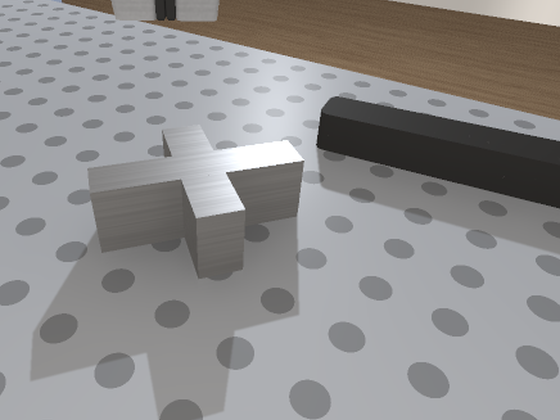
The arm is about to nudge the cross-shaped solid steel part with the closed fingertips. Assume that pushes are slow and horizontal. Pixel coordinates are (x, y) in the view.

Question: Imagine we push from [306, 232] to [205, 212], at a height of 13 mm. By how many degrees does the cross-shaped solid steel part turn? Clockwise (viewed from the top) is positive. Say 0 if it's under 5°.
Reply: 21
